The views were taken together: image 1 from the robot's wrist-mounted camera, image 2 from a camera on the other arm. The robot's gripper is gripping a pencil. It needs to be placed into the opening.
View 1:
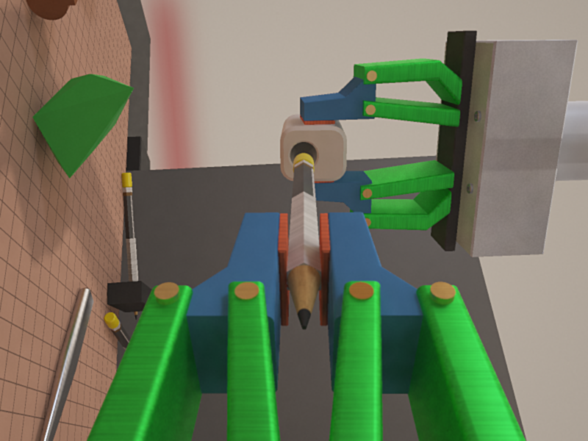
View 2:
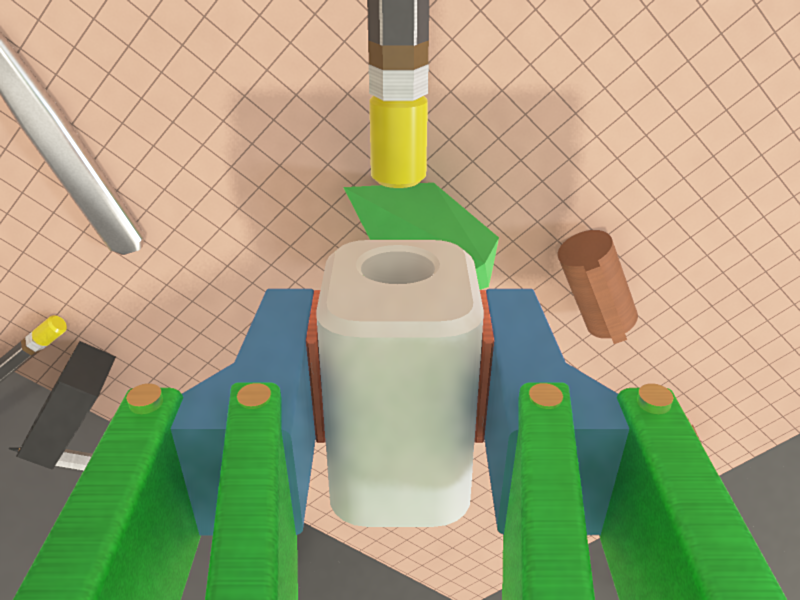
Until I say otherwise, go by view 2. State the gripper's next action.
It's lined up and straight, so slide it straight in.
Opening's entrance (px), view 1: (303, 155)
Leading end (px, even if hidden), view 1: (303, 162)
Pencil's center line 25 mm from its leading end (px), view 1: (303, 177)
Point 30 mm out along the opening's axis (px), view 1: (303, 171)
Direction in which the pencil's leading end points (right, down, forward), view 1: [0.02, -0.33, 0.94]
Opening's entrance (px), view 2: (397, 263)
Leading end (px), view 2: (398, 180)
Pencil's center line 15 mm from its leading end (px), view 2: (398, 84)
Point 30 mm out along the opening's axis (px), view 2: (397, 85)
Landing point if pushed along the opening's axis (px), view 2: (398, 263)
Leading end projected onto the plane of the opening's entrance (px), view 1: (303, 155)
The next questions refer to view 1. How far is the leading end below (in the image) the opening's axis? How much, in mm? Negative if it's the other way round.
0
